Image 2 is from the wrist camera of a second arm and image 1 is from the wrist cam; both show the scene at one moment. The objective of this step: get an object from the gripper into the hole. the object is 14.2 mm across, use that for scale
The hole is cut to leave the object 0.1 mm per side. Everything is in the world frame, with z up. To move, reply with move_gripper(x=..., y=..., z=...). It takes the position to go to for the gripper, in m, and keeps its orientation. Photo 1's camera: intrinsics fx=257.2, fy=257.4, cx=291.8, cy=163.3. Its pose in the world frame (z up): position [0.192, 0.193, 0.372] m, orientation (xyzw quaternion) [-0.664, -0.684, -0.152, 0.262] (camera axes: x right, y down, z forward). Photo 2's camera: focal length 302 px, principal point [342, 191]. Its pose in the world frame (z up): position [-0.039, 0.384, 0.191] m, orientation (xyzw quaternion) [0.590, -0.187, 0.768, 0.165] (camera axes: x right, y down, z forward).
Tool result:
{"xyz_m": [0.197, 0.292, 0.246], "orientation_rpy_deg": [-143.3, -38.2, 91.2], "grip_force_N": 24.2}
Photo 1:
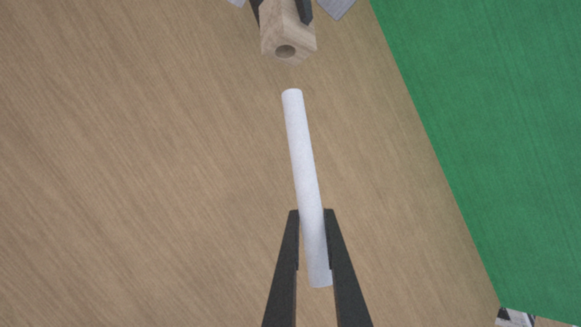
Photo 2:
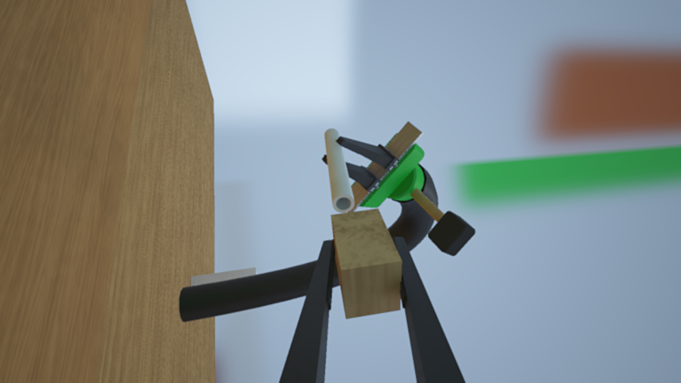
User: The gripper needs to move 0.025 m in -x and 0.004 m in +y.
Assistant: move_gripper(x=0.172, y=0.296, z=0.246)
